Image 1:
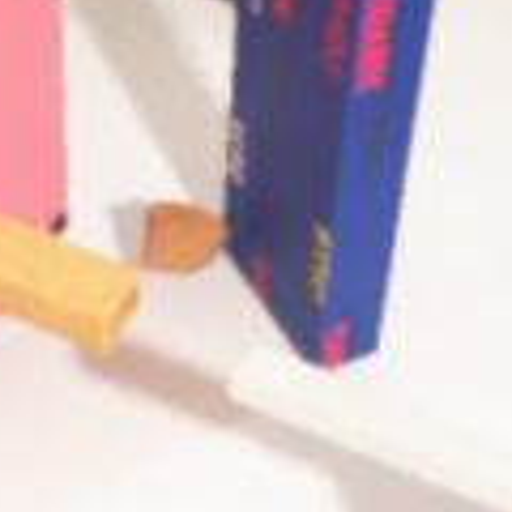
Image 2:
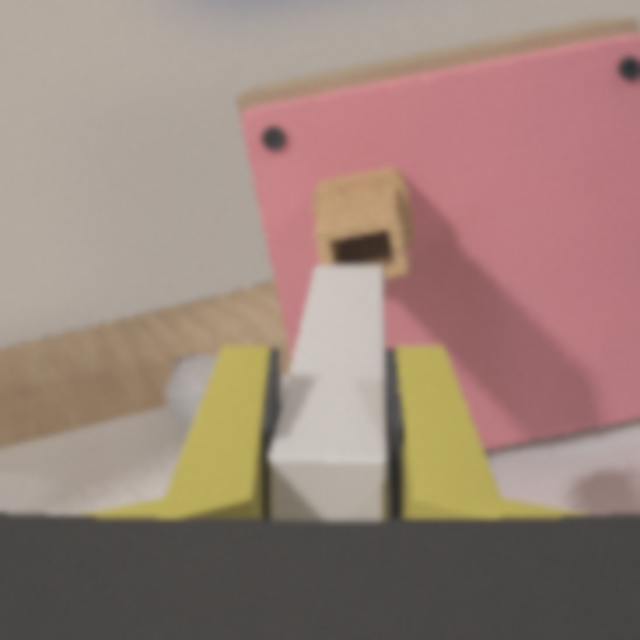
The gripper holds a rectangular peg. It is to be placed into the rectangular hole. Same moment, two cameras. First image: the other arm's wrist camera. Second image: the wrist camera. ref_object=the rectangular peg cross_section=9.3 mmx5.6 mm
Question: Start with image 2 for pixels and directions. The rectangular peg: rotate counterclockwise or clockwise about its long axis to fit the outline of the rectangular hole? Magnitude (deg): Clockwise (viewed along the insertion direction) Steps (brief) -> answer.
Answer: Across its tip, its midline runs from (315, 285) to (382, 286)
Matched to the rectangular hole, that would run from (316, 292) to (381, 279)
So it's rolled about 12° clockwise
Final answer: Counterclockwise, 12°

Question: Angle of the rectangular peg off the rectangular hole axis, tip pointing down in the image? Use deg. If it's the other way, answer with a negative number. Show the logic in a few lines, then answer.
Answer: Tip at (348, 286)
50 mm back along its center line: (337, 391)
If it were straight, that would be at (340, 389)
The difference has a component of 1.9 px down in the image
At about 9.55 px/mm, that's 1.9 / 9.55 = 0.2 mm
Its tail end leans asin(0.2 / 50) = 0° that way
Final answer: 0

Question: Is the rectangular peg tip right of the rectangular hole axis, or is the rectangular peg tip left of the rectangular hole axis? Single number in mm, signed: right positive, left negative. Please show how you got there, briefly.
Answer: Tip at (348, 286), rectangular hole at (362, 252)
Gap along the axis ≈ 23.1 mm
Pushed straight in, it lands at (351, 255)
Its miss has a component of 10.9 px left
Scale that way ≈ 6.44 px/mm
Offset = 10.9 / 6.44 = 1.7 mm
Final answer: -1.7

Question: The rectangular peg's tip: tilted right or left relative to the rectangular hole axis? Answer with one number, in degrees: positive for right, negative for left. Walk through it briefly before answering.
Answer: Tip at (348, 286)
50 mm back along its center line: (337, 391)
If it were straight, that would be at (340, 389)
The difference has a component of 2.2 px left
At about 10.07 px/mm, that's 2.2 / 10.07 = 0.2 mm
Its tail end leans asin(0.2 / 50) = 0° that way
Final answer: 0

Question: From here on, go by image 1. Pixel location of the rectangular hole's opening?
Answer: (123, 313)

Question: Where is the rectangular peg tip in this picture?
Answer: (240, 369)

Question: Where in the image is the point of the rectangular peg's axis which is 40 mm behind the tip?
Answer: (467, 462)

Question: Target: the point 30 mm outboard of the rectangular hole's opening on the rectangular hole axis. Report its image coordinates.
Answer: (282, 376)

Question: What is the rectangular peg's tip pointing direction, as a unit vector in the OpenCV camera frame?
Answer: [-0.85, -0.39, 0.35]

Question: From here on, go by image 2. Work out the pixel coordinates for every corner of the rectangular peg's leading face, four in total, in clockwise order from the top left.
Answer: (315, 265), (382, 266), (382, 306), (315, 305)

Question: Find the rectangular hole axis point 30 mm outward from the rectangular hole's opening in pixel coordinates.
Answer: (360, 293)

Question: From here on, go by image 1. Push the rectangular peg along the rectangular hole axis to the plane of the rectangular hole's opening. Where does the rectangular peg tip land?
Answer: (118, 320)

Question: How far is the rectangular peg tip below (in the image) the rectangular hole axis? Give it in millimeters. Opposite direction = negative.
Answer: 1.4

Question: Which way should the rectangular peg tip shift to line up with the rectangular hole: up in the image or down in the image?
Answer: Up
